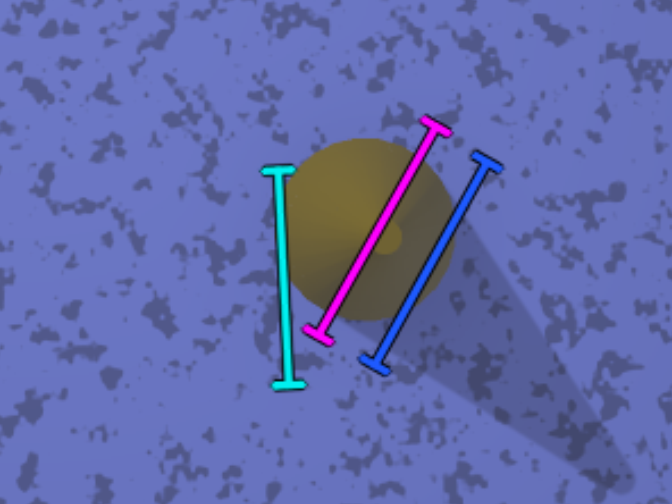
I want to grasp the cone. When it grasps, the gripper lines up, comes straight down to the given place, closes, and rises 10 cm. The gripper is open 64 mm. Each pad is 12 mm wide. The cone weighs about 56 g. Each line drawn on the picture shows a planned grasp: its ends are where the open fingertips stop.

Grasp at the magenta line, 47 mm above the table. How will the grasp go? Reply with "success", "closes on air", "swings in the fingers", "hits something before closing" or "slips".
success
